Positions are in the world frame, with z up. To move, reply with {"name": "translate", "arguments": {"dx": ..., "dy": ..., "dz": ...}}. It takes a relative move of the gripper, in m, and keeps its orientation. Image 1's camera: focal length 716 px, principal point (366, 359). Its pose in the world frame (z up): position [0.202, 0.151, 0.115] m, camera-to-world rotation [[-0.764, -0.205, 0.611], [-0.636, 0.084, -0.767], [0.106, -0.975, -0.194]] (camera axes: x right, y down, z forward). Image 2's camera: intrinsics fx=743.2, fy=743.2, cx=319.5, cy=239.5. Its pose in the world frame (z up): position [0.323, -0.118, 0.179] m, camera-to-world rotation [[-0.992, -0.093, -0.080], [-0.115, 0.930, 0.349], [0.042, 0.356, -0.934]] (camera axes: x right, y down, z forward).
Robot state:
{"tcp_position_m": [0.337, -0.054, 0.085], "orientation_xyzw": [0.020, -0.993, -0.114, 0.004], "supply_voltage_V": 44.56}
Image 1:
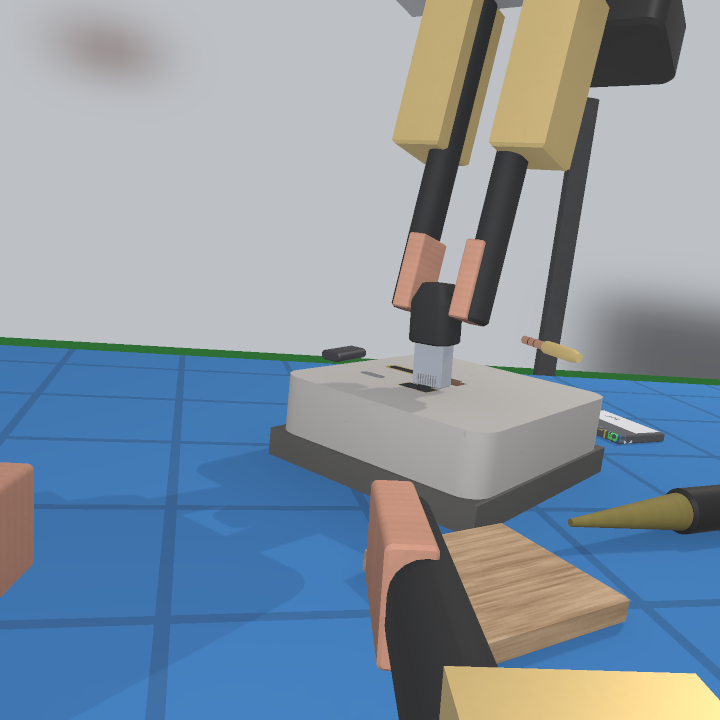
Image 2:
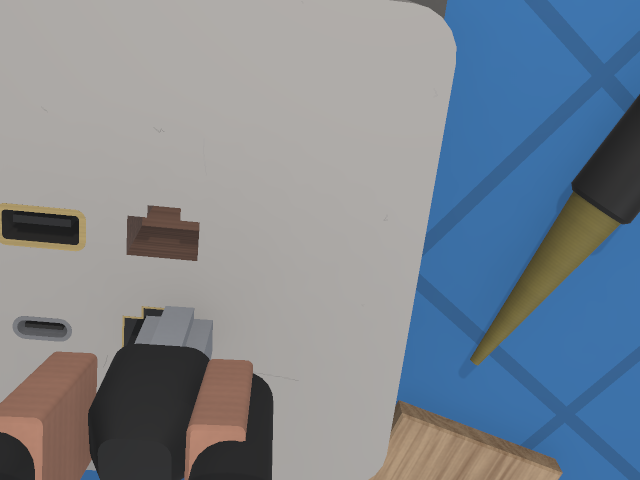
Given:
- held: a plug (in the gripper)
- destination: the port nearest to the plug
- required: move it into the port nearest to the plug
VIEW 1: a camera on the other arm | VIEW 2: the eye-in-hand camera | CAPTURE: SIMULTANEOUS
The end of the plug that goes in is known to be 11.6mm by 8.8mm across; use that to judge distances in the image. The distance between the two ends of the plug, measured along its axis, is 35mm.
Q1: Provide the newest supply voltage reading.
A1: 44.56 V
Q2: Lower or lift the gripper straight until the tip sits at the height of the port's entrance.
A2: {"name": "translate", "arguments": {"dx": 0.000, "dy": 0.000, "dz": -0.002}}
